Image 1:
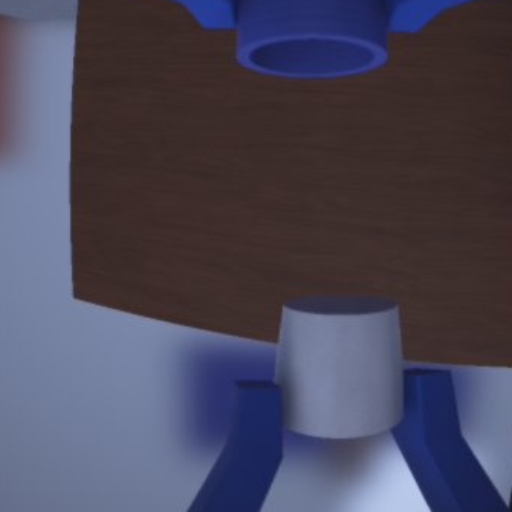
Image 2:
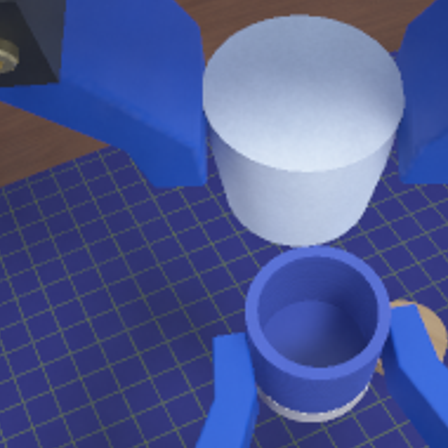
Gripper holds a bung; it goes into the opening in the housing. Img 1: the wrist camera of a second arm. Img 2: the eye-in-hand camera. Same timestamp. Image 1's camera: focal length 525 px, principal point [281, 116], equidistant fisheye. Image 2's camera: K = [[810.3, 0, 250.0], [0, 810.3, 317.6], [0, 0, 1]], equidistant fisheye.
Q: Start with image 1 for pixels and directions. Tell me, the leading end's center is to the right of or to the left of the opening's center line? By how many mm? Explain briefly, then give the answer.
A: Leading end at [340, 303], opening at [311, 58]
Gap along the axis ≈ 54.5 mm
Pushed straight in, it lands at [340, 60]
Its miss has a component of 28.7 px to the right
Scale that way ≈ 4.41 px/mm
Offset = 28.7 / 4.41 = 6.5 mm
Final answer: Right, 6.5 mm

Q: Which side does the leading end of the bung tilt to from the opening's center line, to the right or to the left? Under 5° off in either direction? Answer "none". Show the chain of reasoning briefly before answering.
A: Leading end at [340, 303]
20 mm back along its center line: [338, 388]
If it were straight, that would be at [338, 388]
The difference has a component of 0.0 px to the left
At about 4.47 px/mm, that's 0.0 / 4.47 = 0.0 mm
Its rear end leans asin(0.0 / 20) = 0° that way
Final answer: none

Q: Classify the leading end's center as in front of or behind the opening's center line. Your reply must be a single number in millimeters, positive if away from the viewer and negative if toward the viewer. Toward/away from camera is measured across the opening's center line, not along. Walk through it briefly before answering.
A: Image 1: leading end at [340, 303], opening at [311, 58]
Image 2: leading end at [297, 182], opening at [318, 310]
Let g be the gap along the axis, d the offset away from image 1's camera, and s the offset to the right in image 1
s ≈ 6.5 mm
In image 1 it looks 52.7 mm out along the axis: 0.96 g + 0.28 d - 0.01 s = 52.7
In image 2 it looks 21.2 mm out along the axis: 0.41 g + 0.83 d - 0.38 s = 21.2
Solving: g = 54.5 mm, d = 1.6 mm
Final answer: 1.6
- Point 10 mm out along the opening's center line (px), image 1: [311, 102]
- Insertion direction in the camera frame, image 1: [0.01, -0.99, 0.17]
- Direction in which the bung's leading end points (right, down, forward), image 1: [0.01, -0.99, 0.17]
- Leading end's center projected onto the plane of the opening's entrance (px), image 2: [289, 310]
